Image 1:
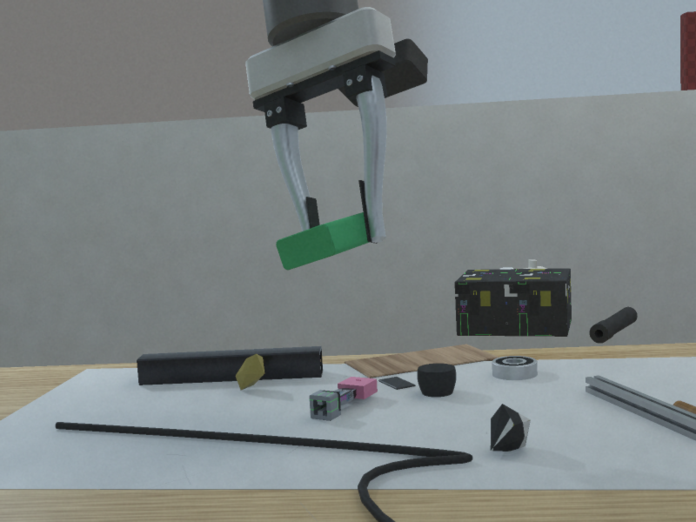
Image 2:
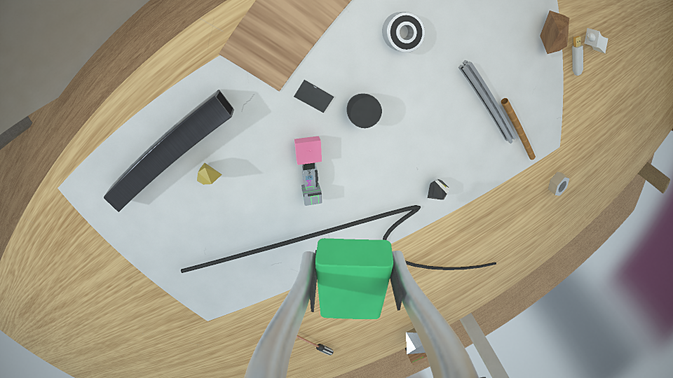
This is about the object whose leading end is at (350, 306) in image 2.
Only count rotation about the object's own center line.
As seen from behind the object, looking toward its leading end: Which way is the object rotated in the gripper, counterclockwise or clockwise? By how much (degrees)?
Clockwise, 3 deg

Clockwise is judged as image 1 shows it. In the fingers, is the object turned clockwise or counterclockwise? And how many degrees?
Counterclockwise, 3 deg

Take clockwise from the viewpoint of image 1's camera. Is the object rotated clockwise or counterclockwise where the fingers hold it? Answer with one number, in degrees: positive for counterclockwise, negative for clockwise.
3
